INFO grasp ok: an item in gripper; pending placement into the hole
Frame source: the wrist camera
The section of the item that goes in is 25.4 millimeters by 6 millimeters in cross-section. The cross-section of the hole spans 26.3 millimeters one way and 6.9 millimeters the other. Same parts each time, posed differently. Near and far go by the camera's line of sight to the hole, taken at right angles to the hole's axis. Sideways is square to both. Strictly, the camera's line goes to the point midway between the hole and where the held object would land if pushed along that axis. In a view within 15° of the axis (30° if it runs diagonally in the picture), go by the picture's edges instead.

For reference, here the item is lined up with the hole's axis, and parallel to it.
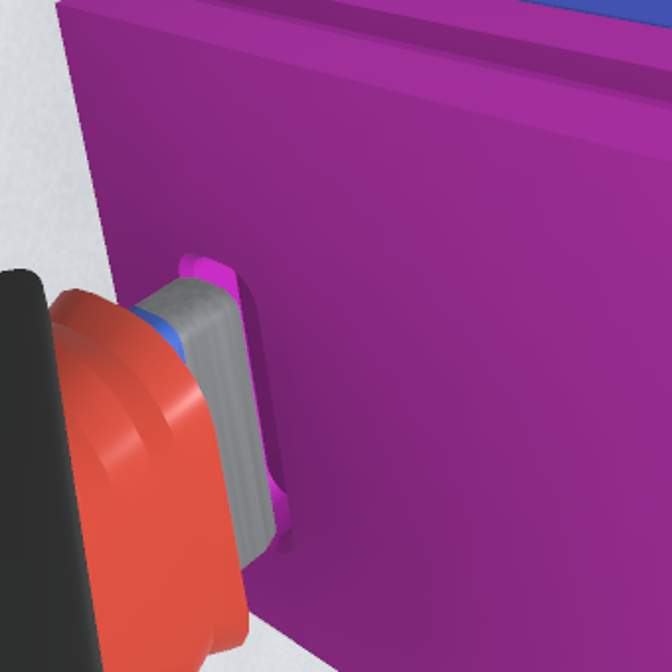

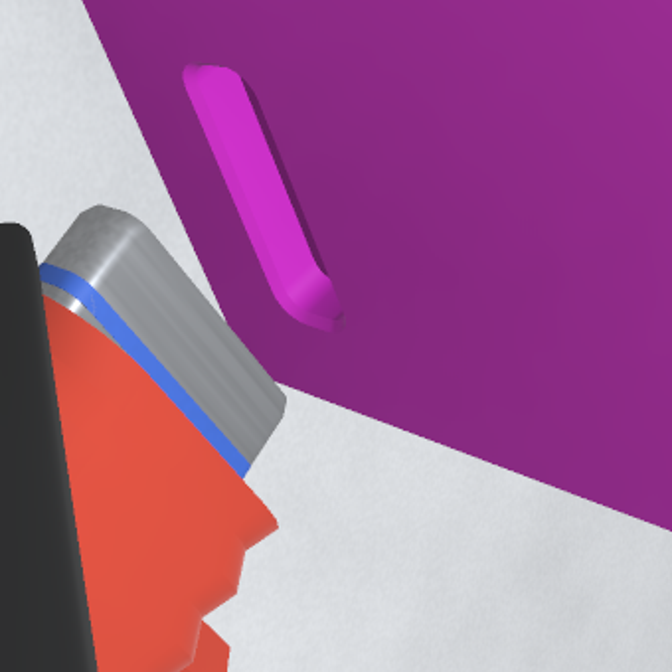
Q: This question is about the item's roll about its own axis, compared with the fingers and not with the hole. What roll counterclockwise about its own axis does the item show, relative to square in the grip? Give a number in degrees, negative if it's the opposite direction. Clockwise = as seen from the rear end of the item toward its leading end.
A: 6

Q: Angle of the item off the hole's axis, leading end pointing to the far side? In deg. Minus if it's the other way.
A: -8

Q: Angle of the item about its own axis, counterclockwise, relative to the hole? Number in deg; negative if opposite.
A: -1

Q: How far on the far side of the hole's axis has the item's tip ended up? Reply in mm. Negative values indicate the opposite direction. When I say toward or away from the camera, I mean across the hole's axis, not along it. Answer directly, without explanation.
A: -5.0

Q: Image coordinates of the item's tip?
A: (194, 307)

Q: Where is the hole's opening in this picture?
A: (265, 202)

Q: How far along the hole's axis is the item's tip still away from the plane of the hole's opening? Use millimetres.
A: 13.7 mm

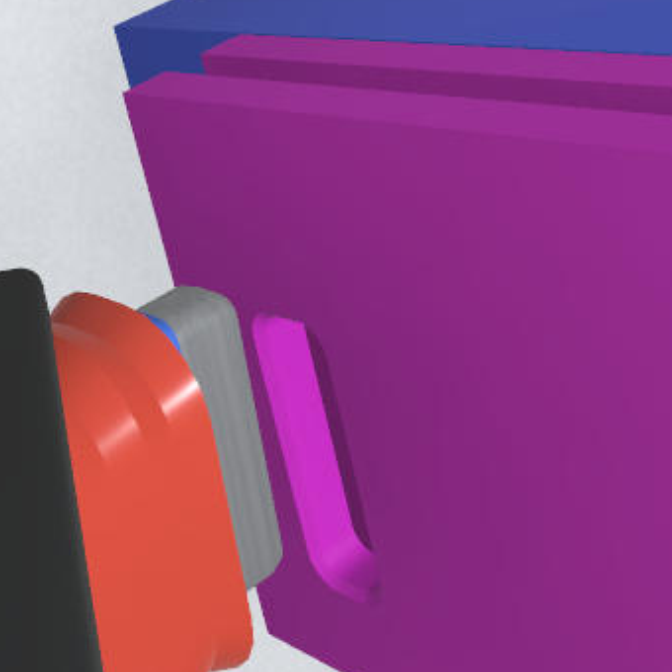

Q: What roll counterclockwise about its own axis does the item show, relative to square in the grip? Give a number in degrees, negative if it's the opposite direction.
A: 7

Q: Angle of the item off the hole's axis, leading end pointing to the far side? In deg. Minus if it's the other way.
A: 2

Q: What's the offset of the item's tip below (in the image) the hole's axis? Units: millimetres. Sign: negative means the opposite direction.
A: -6.1

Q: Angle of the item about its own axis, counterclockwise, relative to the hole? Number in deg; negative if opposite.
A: -2

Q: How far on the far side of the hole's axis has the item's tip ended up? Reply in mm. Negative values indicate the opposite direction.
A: -5.0

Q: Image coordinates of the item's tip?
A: (235, 426)

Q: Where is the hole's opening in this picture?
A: (317, 461)

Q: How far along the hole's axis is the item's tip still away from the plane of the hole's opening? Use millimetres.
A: 7.5 mm

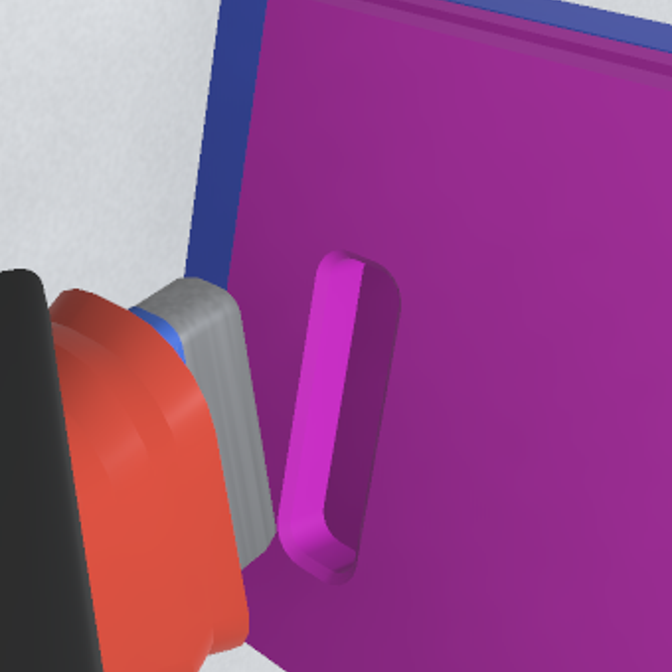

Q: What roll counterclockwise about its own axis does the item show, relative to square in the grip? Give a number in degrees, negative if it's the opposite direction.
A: 0

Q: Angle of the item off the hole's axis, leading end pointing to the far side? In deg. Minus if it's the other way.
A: -13

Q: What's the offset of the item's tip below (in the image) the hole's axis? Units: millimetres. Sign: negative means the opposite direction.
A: -3.1

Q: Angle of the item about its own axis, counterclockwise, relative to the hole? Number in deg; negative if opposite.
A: 2

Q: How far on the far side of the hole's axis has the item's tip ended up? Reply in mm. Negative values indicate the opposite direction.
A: 3.4

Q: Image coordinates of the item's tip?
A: (232, 411)

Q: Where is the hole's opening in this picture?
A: (336, 420)

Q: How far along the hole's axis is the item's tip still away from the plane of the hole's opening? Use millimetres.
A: 7.3 mm

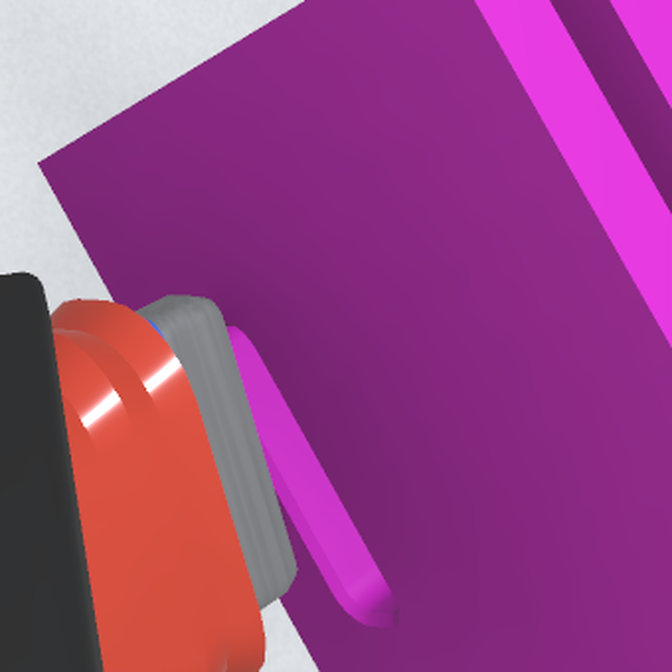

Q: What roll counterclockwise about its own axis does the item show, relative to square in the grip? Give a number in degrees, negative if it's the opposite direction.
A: 18

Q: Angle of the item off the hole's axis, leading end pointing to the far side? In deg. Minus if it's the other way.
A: 7

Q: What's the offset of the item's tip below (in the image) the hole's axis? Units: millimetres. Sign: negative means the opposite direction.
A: -5.1

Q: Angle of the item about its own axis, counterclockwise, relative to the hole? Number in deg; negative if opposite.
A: -14

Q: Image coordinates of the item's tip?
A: (236, 437)

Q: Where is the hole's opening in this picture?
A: (295, 475)

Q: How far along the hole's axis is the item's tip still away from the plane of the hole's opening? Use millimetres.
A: 3.1 mm
